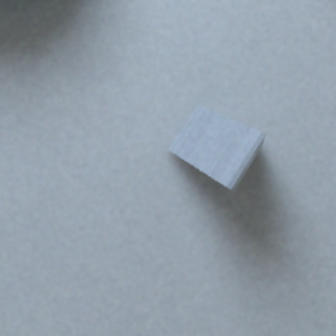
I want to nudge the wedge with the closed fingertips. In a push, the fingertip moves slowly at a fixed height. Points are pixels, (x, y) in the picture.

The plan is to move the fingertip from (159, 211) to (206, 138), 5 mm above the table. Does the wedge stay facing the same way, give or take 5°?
No.

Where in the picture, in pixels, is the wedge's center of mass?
(223, 151)

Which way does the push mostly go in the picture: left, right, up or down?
up
